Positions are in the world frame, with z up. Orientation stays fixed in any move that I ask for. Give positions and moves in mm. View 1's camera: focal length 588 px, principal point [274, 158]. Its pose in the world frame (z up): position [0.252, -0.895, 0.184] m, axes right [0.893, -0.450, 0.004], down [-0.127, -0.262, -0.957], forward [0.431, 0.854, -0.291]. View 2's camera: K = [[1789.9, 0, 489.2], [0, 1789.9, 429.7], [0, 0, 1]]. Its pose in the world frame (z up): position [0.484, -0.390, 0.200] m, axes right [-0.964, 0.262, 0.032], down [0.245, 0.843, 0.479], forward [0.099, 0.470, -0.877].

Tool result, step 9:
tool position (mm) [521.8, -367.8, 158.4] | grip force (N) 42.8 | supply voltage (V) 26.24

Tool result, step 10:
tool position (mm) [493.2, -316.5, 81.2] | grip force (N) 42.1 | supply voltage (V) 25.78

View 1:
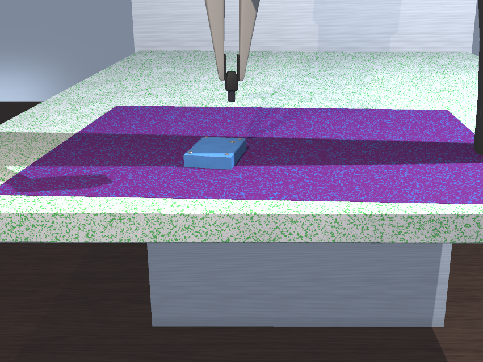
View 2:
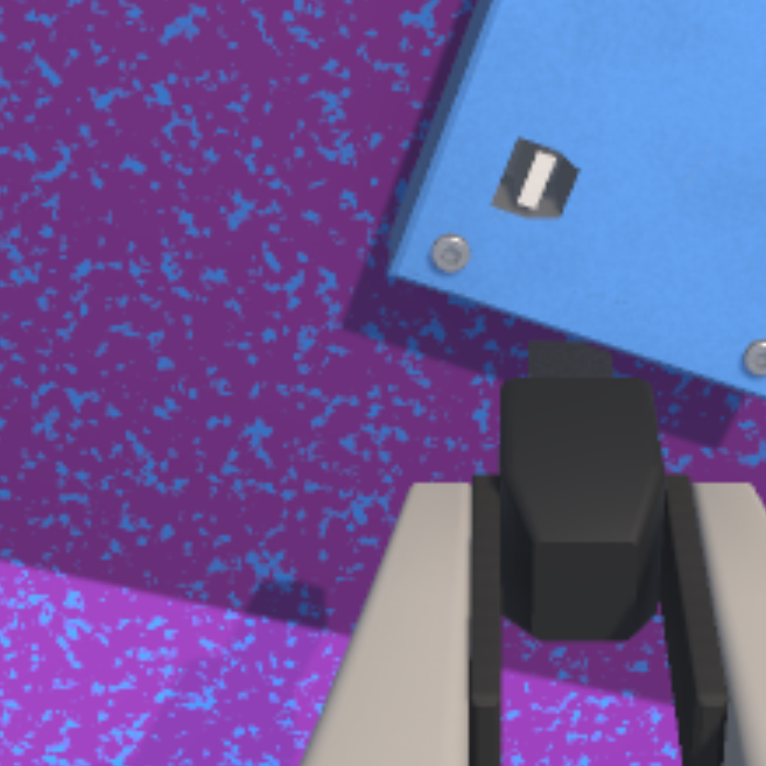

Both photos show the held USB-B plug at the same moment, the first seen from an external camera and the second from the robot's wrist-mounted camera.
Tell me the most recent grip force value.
42.1 N
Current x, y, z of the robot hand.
[493.2, -316.5, 81.2]
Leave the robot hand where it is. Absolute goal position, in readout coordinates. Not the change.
[493.2, -316.5, 81.2]
